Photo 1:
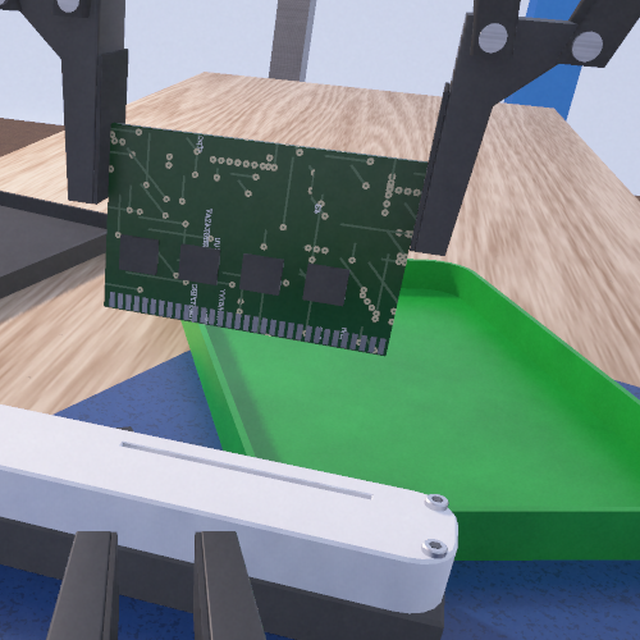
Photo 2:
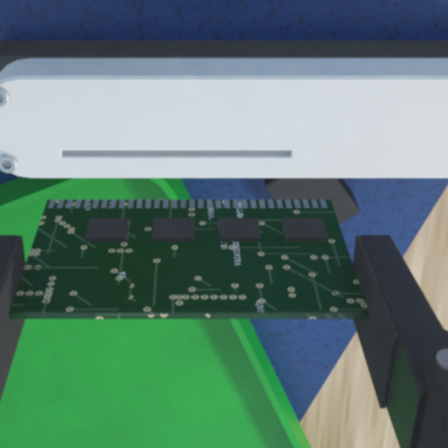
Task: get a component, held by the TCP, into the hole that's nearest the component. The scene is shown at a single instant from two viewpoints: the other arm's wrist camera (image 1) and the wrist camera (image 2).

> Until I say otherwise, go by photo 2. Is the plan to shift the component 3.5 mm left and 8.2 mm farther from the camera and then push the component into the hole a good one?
Yes. It's already straight, so go ahead.
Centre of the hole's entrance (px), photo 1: (242, 469)
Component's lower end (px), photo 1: (240, 329)
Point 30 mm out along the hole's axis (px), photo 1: (257, 362)
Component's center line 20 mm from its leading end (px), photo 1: (251, 242)
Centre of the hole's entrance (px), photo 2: (176, 154)
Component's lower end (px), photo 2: (189, 201)
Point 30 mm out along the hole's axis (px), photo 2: (174, 208)
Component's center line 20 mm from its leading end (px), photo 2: (189, 251)
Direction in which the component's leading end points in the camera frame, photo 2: [0.00, -0.47, 0.88]
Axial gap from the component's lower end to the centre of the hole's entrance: 40.8 mm
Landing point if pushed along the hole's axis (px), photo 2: (189, 128)
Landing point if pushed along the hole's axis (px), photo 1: (221, 481)
